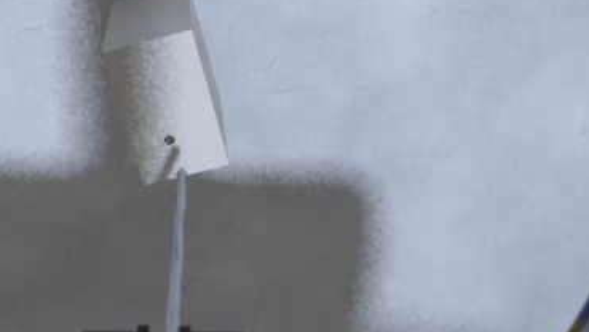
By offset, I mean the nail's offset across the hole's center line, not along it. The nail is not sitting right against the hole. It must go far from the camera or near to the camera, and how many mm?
Far from the camera, by 2.1 mm.
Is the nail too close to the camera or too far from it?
Too close
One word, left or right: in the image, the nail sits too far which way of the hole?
right
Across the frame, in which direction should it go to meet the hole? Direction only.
left
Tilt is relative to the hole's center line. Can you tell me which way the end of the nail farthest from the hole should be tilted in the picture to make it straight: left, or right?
Right
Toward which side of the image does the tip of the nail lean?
Right
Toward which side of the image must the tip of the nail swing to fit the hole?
Left
